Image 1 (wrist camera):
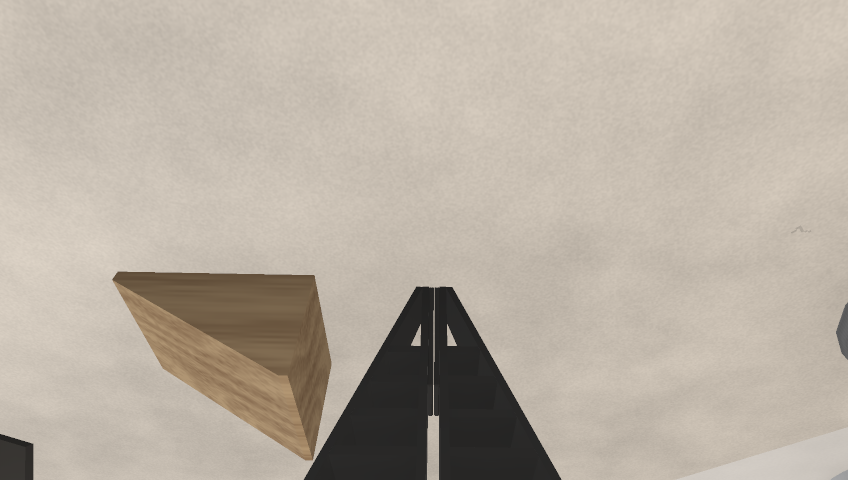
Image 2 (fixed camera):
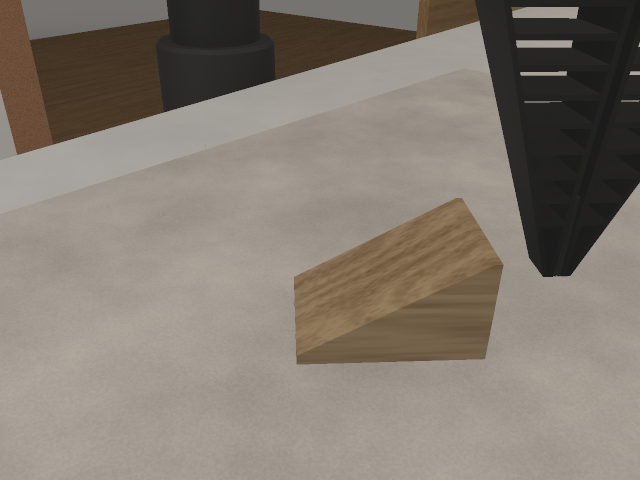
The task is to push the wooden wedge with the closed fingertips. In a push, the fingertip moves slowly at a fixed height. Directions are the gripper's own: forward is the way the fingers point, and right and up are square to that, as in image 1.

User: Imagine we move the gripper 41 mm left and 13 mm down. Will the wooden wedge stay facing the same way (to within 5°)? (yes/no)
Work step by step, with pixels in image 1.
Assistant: The push goes from (434, 302) to (282, 335).
In image 1, it goes mostly left.
The center of mass is at (247, 352). Projected to the push's height, it's at (252, 340).
The push's line passes through the center of mass.
Pushing left, through the center of mass, slides it with almost no turn.
Answer: yes
